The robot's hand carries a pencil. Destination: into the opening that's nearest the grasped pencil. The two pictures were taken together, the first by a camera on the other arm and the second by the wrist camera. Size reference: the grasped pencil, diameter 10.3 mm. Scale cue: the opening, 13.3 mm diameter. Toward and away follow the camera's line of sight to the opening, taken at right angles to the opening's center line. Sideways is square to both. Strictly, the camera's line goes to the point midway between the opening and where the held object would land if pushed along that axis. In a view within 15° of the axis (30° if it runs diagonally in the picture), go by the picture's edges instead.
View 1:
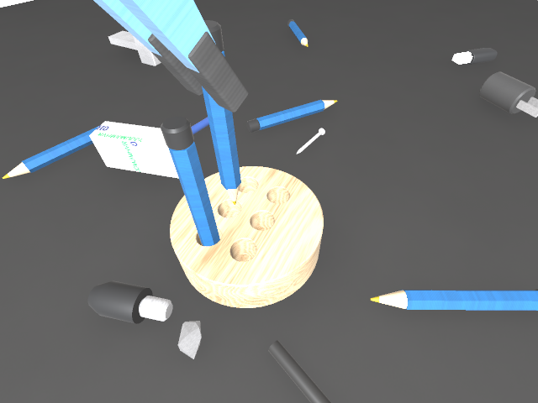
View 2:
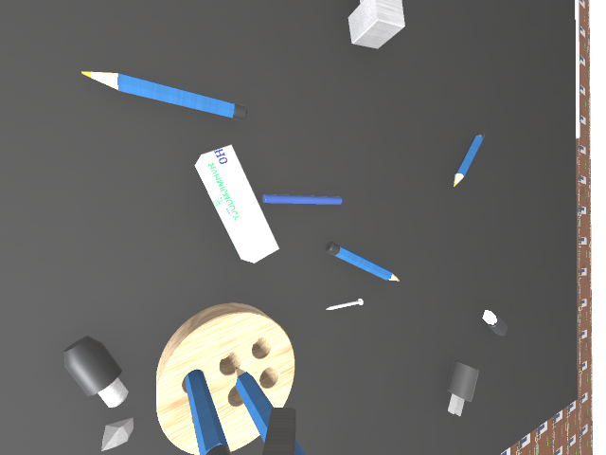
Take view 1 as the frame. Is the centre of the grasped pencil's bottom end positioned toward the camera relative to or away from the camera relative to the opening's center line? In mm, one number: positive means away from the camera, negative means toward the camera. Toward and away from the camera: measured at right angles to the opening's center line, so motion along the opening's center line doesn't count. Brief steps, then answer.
View 1: leading end at x=234, y=204, opening at x=229, y=208
View 2: leading end at x=236, y=367, opening at x=230, y=363
Let g be the gap along the axis, d the offset away from view 1's camera, and s the offset to the right in view 1
s ≈ 3.3 mm
In view 1 it looks 1.5 mm out along the axis: 0.67 g + 0.74 d - 0.01 s = 1.5
In view 2 it looks 3.7 mm out along the axis: 0.48 g - 0.39 d + 0.79 s = 3.7
Solving: g = 2.3 mm, d = 0.0 mm
Answer: 0.0
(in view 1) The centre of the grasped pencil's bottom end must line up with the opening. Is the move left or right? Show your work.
Leading end at x=234, y=204, opening at x=229, y=208
Gap along the axis ≈ 2.3 mm
Pushed straight in, it lands at x=235, y=207
Its miss has a component of 5.9 px right
Scale that way ≈ 1.8 px/mm
Offset = 5.9 / 1.8 = 3.3 mm
Answer: Left
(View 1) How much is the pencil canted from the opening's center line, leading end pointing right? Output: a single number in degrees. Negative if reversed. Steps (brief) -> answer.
Leading end at x=234, y=204
50 mm back along its center line: x=222, y=127
If it were straight, that would be at x=221, y=127
The difference has a component of 0.7 px right
At about 2.33 px/mm, that's 0.7 / 2.33 = 0.3 mm
Its back end leans asin(0.3 / 50) = 0° that way
Answer: 0
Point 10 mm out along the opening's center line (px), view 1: x=227, y=195
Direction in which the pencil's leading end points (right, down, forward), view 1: [0.03, 0.67, 0.74]
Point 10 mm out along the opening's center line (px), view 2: x=235, y=371
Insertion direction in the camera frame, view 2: [-0.48, 0.02, 0.87]
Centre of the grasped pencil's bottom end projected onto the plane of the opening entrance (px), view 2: x=235, y=366
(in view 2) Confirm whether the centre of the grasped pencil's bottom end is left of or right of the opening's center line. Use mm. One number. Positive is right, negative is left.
1.4
